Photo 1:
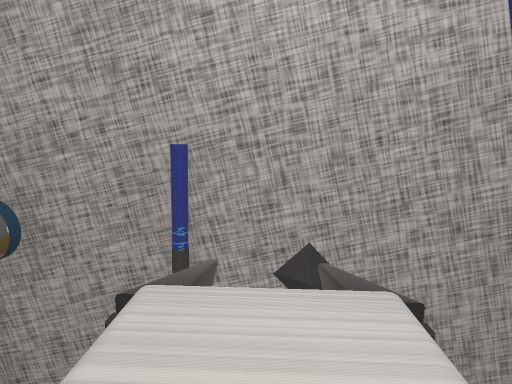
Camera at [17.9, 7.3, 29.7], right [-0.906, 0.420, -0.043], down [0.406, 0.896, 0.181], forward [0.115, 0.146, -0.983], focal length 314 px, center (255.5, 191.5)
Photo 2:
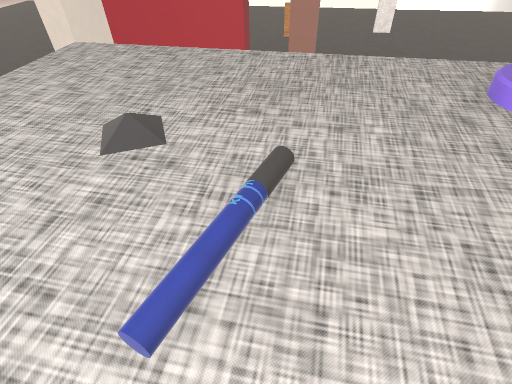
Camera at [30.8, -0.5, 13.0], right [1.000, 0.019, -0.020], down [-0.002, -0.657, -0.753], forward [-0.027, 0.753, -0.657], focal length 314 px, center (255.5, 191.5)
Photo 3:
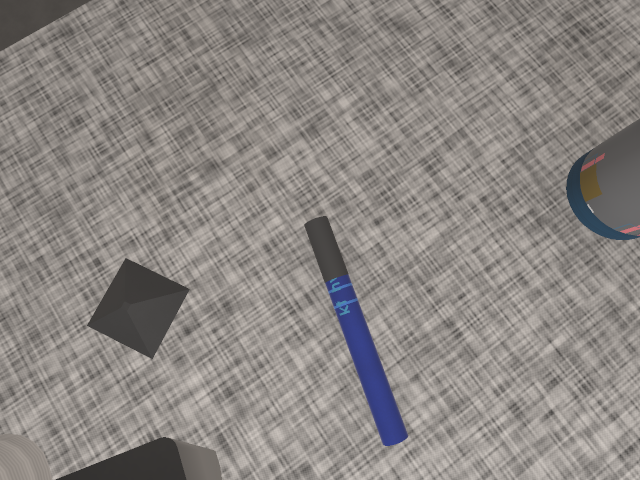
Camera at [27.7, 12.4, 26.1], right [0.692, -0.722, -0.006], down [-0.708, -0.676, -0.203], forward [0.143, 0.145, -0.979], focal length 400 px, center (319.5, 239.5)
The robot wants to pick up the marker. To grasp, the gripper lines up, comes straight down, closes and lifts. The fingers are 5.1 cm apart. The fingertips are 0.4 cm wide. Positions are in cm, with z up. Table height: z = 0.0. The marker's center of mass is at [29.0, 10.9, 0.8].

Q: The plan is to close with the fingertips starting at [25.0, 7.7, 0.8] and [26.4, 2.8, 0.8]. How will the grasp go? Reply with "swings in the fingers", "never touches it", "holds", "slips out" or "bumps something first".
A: slips out
